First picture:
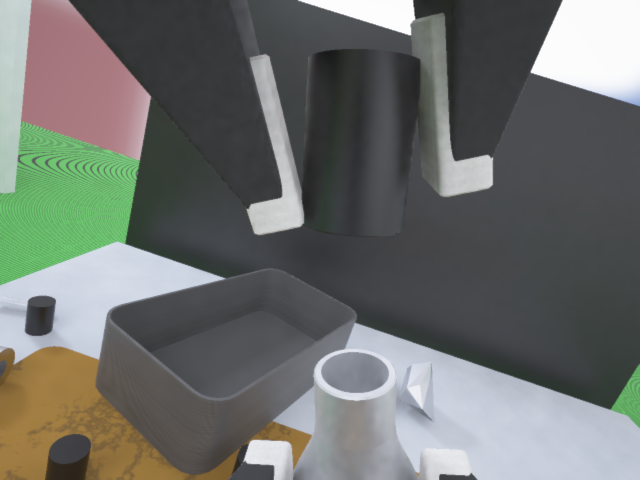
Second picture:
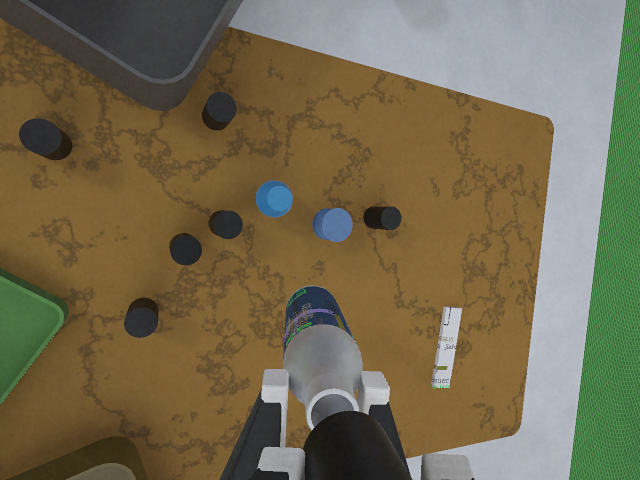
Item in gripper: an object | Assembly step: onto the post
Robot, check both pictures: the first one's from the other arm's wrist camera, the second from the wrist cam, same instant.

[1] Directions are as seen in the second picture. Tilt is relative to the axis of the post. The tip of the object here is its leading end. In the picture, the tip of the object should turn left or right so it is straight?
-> right
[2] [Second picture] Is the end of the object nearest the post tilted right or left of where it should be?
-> left
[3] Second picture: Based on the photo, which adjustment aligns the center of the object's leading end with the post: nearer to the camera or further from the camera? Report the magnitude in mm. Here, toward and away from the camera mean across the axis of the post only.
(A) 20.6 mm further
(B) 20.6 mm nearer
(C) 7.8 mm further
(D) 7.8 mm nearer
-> C
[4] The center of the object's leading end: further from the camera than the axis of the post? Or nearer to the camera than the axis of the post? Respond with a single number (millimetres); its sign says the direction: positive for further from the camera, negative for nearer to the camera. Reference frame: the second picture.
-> -7.8
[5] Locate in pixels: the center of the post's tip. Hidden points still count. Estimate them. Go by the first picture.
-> (354, 370)
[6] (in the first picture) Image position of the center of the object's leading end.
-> (351, 224)
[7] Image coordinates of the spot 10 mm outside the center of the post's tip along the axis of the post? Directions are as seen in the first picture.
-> (354, 328)
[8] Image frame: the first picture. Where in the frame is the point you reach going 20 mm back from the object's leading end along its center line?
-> (359, 126)
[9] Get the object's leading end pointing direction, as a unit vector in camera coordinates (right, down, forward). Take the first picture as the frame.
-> [-0.06, 0.96, 0.26]
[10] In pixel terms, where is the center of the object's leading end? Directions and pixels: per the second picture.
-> (345, 452)
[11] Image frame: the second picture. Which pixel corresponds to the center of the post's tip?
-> (332, 415)
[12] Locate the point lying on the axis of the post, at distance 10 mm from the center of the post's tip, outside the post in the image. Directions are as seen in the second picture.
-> (336, 433)
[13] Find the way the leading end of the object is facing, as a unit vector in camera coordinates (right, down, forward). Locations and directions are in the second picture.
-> [-0.16, -0.08, 0.98]
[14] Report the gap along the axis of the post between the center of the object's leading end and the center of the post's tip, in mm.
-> 30.4
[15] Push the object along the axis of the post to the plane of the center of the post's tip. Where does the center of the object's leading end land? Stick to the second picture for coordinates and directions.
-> (332, 391)
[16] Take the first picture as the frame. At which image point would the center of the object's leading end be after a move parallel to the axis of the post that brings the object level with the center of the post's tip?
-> (352, 350)
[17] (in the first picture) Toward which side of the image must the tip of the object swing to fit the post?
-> Right
